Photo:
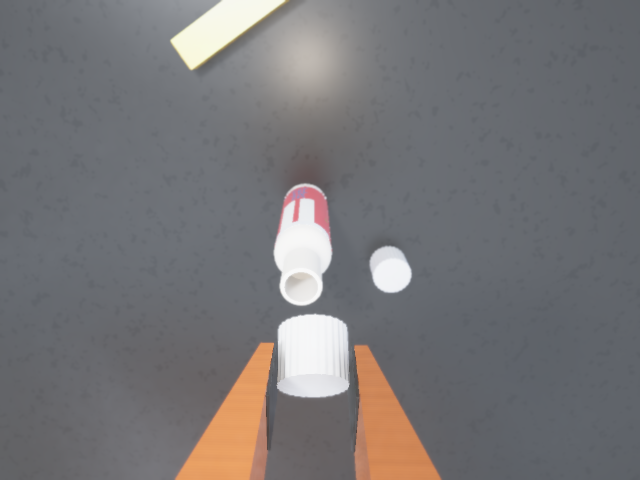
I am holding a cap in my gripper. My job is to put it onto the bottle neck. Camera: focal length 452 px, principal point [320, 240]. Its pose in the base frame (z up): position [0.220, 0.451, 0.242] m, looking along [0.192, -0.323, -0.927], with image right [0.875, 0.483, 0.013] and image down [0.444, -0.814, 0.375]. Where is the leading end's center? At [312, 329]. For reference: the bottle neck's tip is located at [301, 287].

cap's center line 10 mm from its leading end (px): [313, 361]
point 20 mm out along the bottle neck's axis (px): [299, 316]
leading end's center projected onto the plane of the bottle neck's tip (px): [313, 288]
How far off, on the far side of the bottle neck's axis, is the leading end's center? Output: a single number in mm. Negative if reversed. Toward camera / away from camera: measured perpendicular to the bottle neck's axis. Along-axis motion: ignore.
0.5
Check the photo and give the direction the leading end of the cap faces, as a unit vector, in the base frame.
[-0.26, 0.47, -0.84]
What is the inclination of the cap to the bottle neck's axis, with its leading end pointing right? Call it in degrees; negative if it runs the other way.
-1.3
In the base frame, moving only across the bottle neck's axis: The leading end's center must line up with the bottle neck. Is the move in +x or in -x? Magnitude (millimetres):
-x, 4.0 mm
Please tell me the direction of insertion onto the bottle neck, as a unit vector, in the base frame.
[0.00, 0.00, -1.00]
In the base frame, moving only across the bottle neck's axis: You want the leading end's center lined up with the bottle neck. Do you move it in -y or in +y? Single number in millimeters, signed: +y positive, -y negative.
-1.5
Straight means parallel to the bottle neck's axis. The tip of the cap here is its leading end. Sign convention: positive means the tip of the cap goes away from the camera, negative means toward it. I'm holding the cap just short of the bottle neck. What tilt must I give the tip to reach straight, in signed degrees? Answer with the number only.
32.4
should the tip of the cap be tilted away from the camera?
yes
